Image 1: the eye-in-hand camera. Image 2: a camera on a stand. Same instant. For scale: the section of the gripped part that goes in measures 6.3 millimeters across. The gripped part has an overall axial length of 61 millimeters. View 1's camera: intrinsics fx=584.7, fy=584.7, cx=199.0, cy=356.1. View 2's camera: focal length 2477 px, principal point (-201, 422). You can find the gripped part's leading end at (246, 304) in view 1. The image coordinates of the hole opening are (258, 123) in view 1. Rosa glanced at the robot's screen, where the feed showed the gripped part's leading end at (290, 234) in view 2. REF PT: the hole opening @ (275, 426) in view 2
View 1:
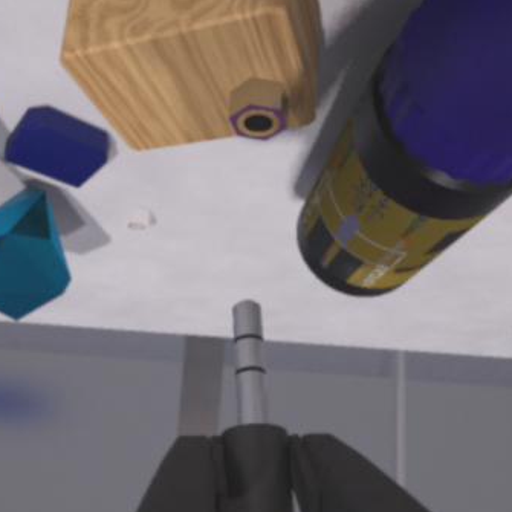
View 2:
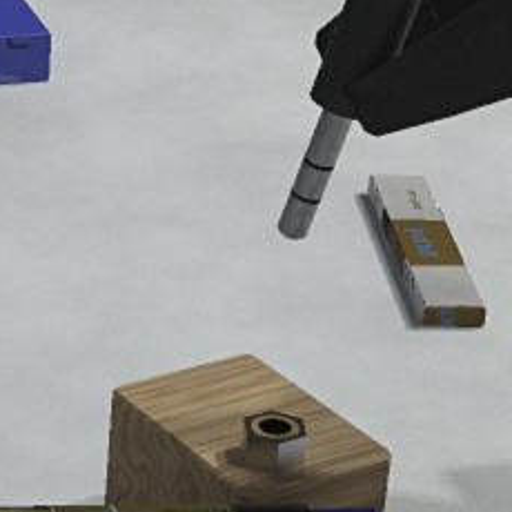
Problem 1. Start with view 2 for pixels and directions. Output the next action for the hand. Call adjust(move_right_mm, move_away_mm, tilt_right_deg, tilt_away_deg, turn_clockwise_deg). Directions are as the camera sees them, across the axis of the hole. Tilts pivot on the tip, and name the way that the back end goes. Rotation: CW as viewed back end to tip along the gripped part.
adjust(1.0, 0.4, -14, 1, 0)
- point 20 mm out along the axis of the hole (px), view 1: (253, 200)
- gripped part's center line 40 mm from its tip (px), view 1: (256, 484)
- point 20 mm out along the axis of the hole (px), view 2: (283, 342)
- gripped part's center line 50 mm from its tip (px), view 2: (378, 11)
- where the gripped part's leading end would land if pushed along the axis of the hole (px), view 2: (269, 427)
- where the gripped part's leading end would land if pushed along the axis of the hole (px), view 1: (258, 126)
